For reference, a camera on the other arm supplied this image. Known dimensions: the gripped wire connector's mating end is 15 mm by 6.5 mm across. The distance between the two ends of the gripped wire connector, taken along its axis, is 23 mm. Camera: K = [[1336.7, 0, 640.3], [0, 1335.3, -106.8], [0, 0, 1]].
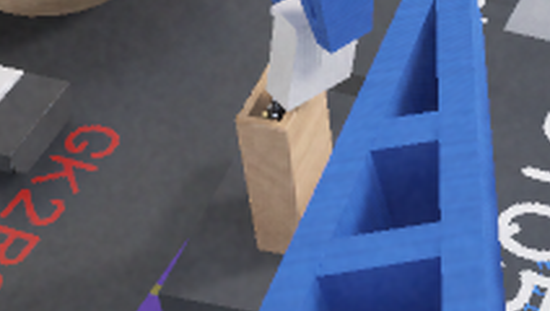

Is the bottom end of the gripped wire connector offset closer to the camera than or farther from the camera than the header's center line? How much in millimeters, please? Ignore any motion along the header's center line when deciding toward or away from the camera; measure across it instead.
Closer, 3.0 mm
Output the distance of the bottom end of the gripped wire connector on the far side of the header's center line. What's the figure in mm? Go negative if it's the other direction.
-3.0
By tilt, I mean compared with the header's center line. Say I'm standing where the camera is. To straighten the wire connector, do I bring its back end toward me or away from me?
Away
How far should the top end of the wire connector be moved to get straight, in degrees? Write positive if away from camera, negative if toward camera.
+6°
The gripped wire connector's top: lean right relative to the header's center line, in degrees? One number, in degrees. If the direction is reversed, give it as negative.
10
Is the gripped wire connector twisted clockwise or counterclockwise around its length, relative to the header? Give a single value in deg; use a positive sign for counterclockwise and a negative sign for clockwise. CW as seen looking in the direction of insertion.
-31
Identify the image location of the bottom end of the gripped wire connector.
(308, 84)
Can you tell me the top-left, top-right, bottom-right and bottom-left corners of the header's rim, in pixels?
(278, 61), (310, 67), (280, 121), (247, 115)
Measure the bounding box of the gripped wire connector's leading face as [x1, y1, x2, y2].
[265, 57, 350, 112]
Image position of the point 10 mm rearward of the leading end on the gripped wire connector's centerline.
(313, 49)
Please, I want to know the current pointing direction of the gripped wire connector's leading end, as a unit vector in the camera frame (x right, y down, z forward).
[-0.25, 0.75, 0.62]
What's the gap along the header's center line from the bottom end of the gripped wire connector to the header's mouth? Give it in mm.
3.4 mm
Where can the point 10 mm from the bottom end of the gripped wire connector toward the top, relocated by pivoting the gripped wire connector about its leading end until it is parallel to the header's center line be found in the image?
(303, 45)
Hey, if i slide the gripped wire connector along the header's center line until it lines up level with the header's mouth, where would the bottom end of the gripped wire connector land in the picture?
(310, 96)
